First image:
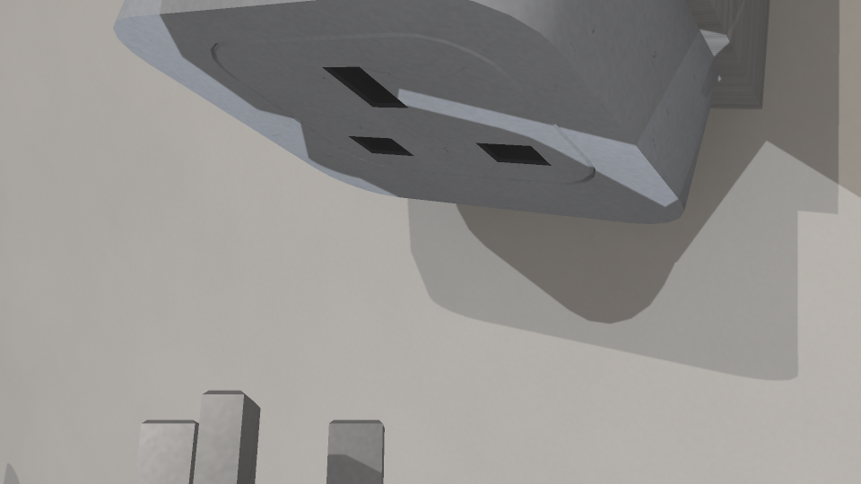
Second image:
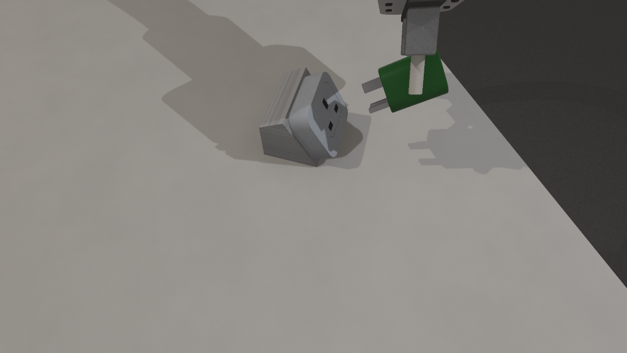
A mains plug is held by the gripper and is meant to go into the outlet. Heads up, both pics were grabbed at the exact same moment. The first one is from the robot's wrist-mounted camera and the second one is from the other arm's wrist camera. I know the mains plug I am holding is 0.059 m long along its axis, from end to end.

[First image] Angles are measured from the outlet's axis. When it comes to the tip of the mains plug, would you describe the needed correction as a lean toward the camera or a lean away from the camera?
Toward
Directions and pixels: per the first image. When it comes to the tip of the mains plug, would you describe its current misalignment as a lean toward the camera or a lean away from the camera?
Away
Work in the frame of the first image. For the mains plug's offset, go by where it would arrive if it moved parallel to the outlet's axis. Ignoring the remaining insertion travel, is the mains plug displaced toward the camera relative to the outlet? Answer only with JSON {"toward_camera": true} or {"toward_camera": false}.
{"toward_camera": true}
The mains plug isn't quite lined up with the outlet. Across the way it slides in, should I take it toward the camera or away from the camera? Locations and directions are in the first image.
away
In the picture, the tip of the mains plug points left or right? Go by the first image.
left
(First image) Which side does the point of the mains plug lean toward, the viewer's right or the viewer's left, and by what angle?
The viewer's left, 15.1°
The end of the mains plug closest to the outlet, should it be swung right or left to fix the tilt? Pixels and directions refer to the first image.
It should be swung right.
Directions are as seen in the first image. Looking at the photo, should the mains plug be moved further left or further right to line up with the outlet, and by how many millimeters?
Further right, 6 mm
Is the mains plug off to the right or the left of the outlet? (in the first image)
It's off to the left.
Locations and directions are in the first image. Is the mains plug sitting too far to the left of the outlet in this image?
Yes
